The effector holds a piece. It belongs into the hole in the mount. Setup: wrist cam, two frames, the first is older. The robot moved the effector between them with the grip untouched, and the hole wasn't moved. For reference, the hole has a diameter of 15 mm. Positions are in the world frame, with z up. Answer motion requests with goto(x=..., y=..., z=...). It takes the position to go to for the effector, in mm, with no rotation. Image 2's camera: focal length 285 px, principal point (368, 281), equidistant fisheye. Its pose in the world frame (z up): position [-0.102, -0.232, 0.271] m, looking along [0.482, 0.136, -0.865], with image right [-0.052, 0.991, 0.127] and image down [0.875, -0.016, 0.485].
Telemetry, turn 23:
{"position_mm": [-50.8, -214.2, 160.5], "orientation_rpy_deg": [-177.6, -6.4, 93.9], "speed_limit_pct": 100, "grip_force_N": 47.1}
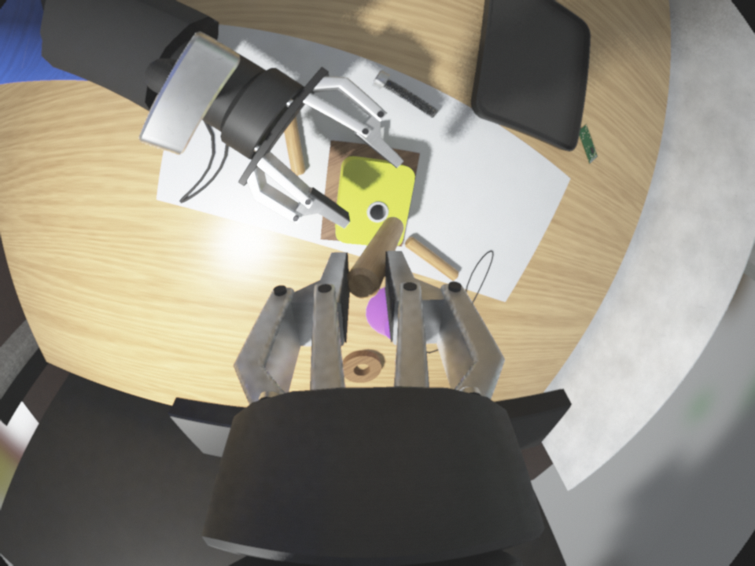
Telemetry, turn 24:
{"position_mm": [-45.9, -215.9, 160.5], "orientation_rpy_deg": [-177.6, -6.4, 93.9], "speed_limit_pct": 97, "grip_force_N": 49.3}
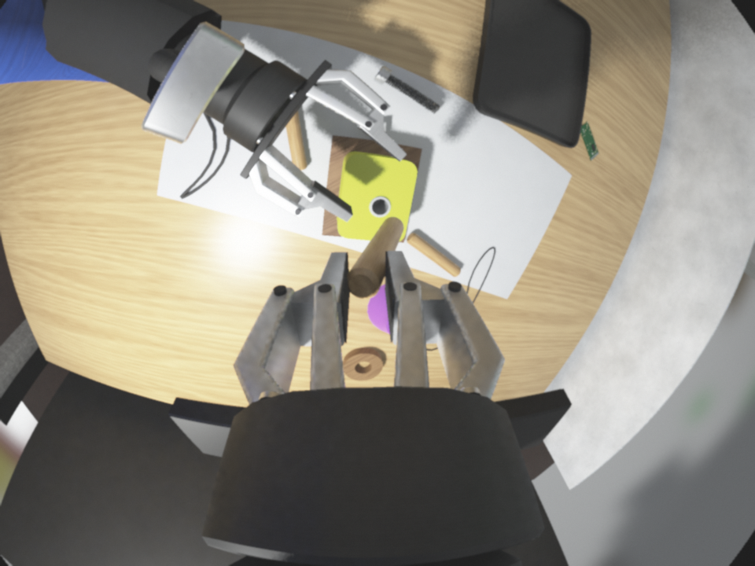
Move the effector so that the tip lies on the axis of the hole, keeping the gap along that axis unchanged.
goto(x=-40.2, y=-212.0, z=160.5)
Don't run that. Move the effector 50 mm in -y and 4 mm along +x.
goto(x=-41.9, y=-265.9, z=160.5)
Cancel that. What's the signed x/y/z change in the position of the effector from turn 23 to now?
[4.9, -1.7, 0.0]
